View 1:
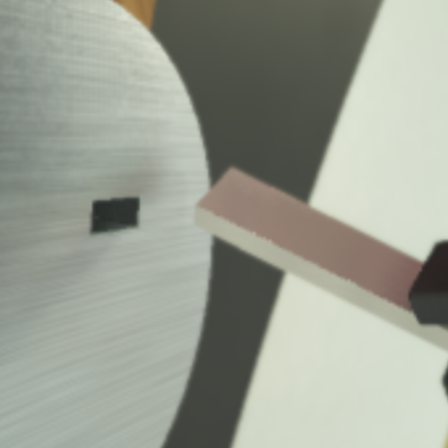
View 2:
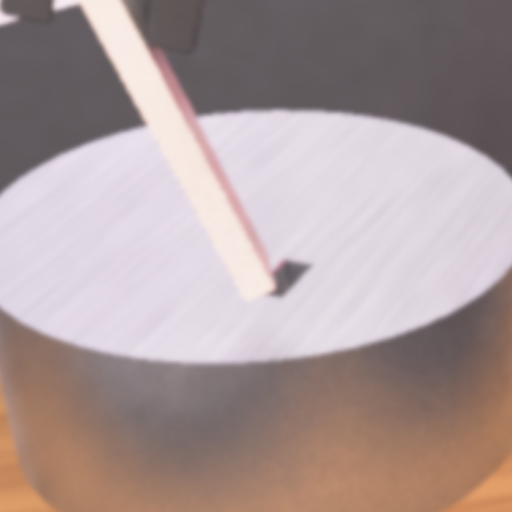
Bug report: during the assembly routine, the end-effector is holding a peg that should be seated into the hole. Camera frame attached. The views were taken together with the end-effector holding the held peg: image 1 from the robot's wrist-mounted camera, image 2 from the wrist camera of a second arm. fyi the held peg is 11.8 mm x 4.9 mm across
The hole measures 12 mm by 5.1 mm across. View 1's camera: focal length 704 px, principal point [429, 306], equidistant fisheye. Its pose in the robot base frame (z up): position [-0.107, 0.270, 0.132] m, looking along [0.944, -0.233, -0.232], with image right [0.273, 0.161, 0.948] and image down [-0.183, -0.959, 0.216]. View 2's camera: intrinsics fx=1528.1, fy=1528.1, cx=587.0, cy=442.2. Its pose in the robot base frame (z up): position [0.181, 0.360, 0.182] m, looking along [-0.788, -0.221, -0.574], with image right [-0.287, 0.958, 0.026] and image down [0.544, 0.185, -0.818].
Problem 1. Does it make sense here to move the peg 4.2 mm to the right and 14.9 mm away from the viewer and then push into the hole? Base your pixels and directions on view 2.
Not yet. Tilt the peg's rear end 19° to the right, pivoting on its tip. Turn it 31° clockwise, as seen from its rear end. Then make that move, and slide it straight in.
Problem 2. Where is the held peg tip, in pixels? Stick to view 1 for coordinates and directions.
[212, 195]
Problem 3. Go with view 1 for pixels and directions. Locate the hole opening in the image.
[117, 214]
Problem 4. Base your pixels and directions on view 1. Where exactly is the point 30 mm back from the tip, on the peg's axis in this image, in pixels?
[367, 272]
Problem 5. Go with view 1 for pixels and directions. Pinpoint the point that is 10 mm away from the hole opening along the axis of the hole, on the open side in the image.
[165, 224]
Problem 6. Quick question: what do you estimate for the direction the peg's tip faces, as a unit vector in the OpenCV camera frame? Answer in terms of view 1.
[-0.90, -0.45, -0.01]
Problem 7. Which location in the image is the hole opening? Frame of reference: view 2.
[283, 277]
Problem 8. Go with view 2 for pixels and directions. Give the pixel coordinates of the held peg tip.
[257, 277]
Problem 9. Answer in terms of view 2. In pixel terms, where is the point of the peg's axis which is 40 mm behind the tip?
[132, 45]
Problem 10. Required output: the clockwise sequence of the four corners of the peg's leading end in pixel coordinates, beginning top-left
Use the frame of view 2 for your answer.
[239, 265], [268, 253], [275, 289], [245, 301]
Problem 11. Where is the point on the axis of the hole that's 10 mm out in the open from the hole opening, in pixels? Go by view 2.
[278, 223]
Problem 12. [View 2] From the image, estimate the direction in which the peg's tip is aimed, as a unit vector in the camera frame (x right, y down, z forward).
[0.30, 0.73, 0.61]
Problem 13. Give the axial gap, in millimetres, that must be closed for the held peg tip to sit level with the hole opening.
8.6 mm
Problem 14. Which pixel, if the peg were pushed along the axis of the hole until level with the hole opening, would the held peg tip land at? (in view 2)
[262, 325]
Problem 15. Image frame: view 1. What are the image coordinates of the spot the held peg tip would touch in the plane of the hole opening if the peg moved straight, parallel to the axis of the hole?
[173, 188]
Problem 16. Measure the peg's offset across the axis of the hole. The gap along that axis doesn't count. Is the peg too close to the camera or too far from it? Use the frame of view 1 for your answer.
Too far
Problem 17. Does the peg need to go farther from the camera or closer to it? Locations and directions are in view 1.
Closer to the camera, by 14.2 mm.
